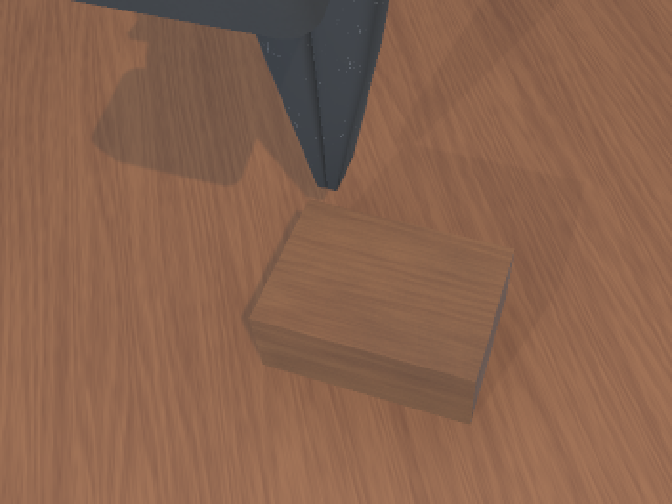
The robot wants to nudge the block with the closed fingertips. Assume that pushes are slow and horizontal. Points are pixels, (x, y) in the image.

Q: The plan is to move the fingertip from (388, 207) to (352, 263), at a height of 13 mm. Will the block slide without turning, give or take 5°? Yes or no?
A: No
